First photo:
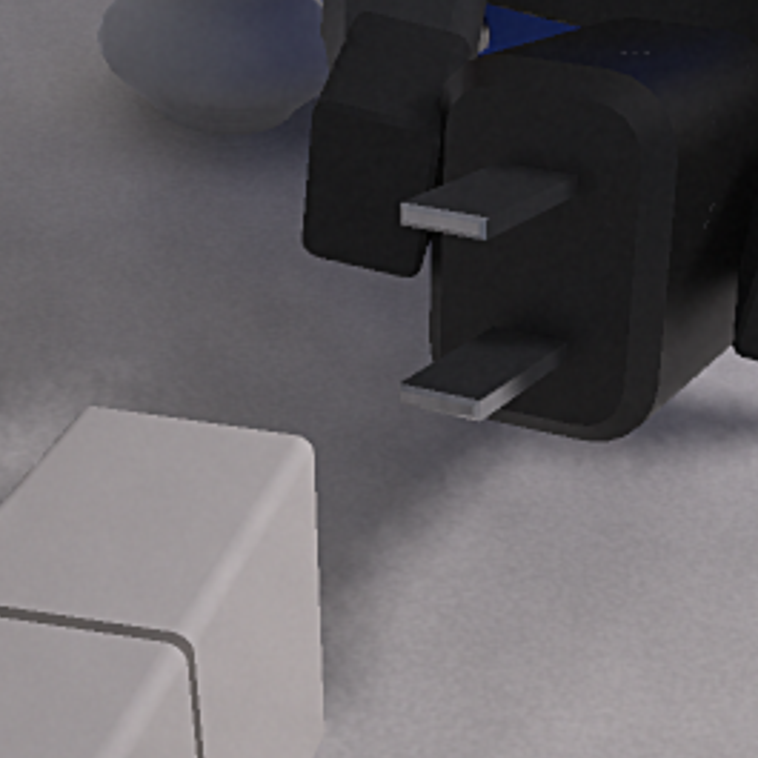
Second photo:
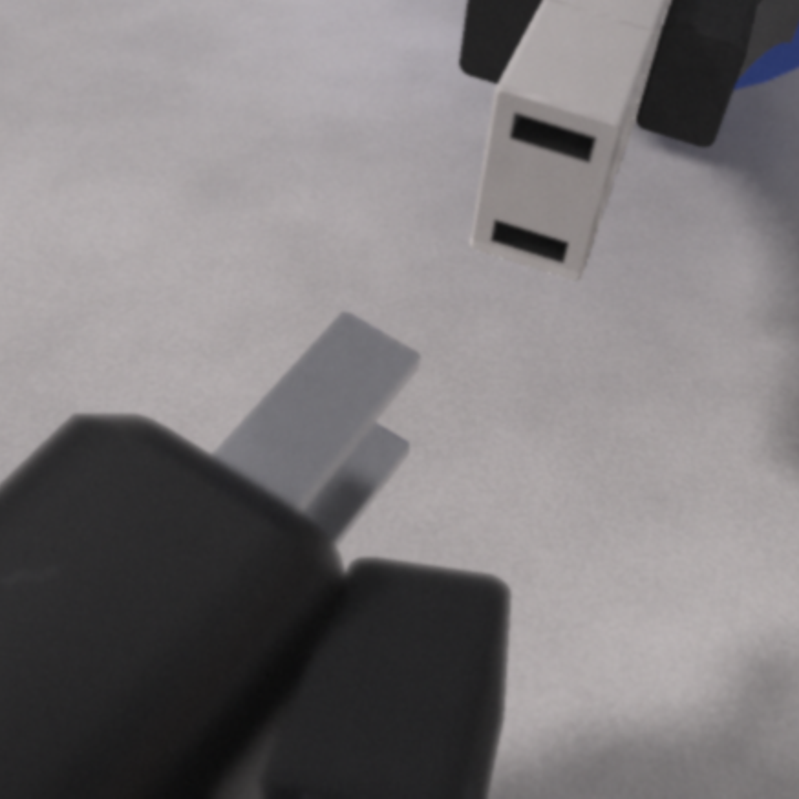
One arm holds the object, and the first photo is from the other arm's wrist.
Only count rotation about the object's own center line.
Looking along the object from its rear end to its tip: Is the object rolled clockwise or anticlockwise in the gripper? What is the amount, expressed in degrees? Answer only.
clockwise, 10°
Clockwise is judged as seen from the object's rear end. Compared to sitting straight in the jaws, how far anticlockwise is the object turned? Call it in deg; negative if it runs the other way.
-10
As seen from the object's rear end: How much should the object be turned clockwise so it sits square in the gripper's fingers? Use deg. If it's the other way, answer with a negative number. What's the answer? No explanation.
-10
